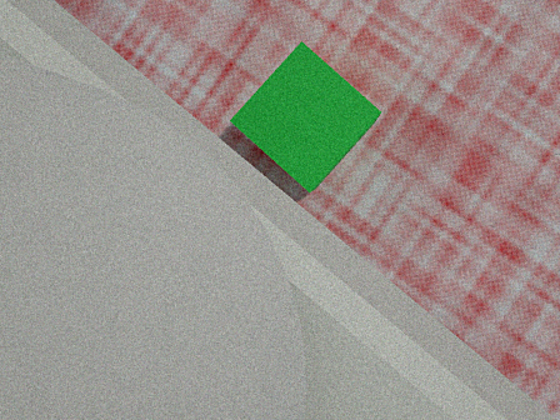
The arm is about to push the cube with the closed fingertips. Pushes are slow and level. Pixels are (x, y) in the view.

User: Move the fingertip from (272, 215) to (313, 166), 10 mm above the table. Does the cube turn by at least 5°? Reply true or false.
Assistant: true
